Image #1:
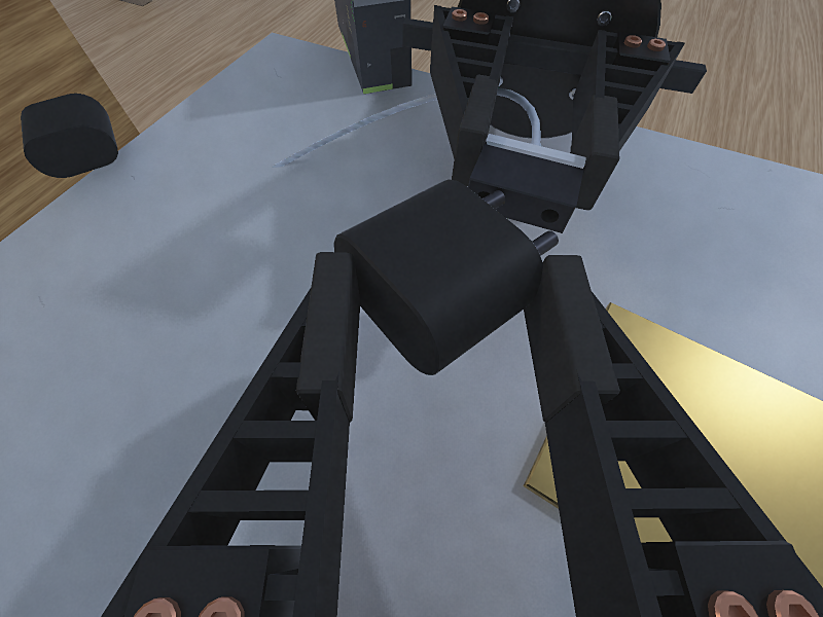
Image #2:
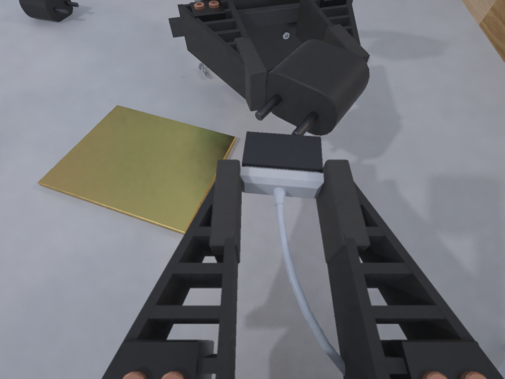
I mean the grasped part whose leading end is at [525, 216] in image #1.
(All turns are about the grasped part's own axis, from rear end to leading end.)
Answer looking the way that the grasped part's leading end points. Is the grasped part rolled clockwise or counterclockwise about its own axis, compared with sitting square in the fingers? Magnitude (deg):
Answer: clockwise, 2°
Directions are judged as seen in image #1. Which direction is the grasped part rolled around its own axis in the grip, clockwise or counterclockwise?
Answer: clockwise
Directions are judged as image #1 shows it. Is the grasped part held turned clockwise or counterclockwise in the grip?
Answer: clockwise
